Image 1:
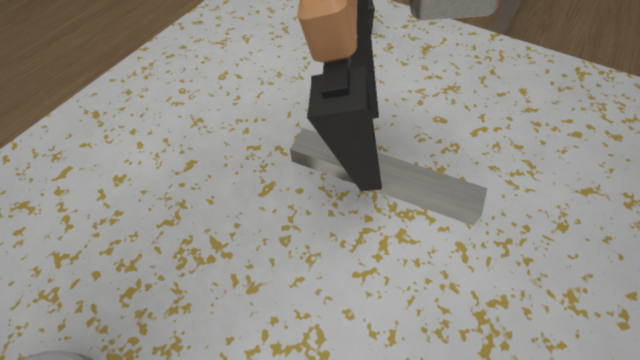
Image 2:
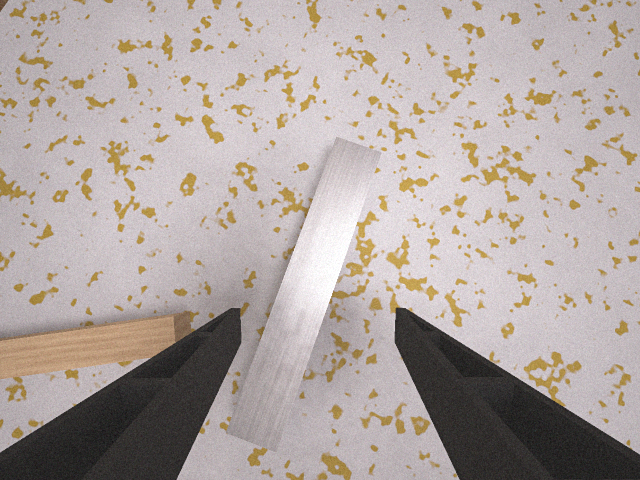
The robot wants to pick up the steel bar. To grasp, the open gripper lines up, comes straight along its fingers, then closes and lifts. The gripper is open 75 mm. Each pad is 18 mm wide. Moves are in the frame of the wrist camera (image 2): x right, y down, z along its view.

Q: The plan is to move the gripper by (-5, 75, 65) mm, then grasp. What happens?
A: A finger hits the steel bar on the way in.
